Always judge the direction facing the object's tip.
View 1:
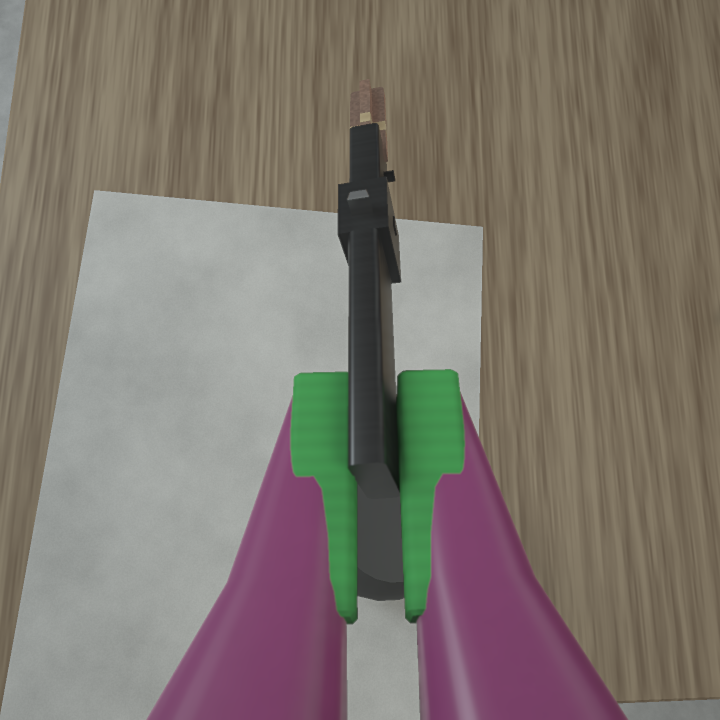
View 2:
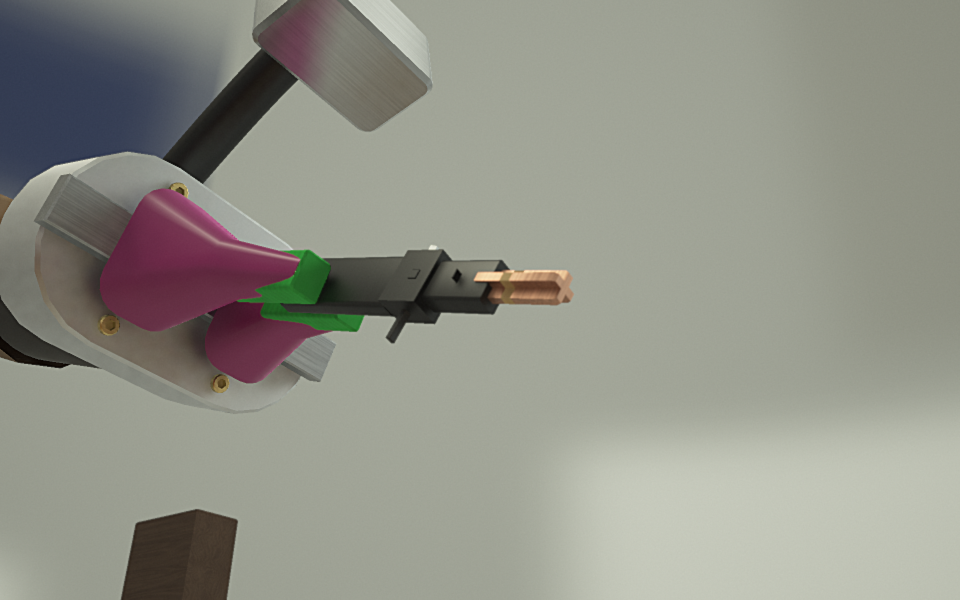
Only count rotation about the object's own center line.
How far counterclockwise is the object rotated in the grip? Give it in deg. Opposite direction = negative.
-10

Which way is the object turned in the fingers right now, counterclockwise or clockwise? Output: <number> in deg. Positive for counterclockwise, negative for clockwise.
-10
